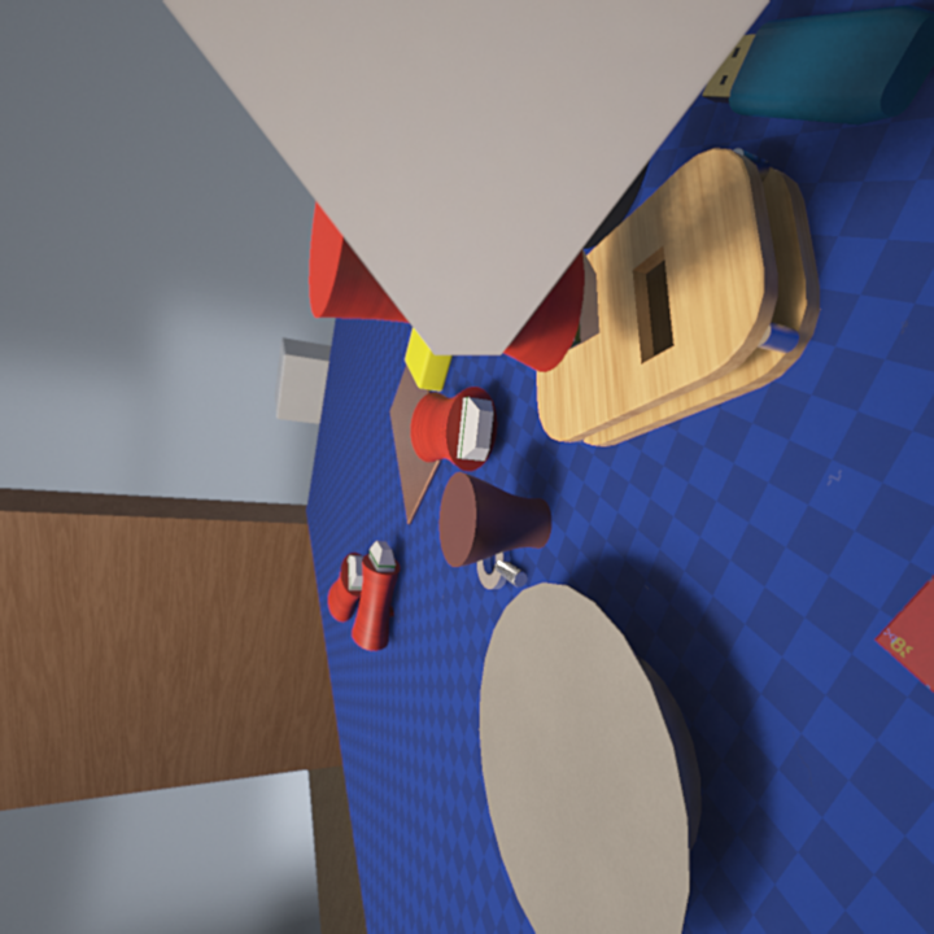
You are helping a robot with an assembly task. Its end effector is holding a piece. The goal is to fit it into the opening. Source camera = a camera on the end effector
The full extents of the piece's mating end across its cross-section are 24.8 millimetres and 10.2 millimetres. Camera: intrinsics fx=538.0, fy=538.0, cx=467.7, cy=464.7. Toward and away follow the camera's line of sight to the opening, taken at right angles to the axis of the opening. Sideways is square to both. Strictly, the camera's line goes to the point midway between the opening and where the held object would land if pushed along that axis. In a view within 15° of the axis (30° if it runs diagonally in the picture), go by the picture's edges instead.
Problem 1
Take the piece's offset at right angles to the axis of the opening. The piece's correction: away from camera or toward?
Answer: Toward the camera.
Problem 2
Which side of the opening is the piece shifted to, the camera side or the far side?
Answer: The far side, 6 mm.
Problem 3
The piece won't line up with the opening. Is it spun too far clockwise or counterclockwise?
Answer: It's spun 2° too far clockwise.
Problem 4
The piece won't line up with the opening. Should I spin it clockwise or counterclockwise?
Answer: Spin it 2° counterclockwise.
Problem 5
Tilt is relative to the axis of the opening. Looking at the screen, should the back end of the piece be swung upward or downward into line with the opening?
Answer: downward
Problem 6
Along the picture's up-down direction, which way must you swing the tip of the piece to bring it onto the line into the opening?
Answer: Upward
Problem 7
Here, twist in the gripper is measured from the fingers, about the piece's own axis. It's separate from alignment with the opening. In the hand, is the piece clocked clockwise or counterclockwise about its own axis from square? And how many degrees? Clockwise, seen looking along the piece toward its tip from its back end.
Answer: 0 degrees
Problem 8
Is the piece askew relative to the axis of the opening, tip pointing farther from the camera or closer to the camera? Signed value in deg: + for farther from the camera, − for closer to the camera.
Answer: 6
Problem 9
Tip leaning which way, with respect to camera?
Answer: Away from the camera.
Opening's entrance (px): (652, 305)
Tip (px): (588, 308)
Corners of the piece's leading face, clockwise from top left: (578, 285), (596, 273), (599, 333), (581, 343)
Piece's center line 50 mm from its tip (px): (391, 242)
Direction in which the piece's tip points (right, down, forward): [0.86, 0.11, 0.50]
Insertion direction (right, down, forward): [0.91, 0.09, 0.40]
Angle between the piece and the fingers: 59 degrees
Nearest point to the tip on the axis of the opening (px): (608, 294)
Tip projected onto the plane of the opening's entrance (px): (631, 319)
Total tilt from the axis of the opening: 7 degrees
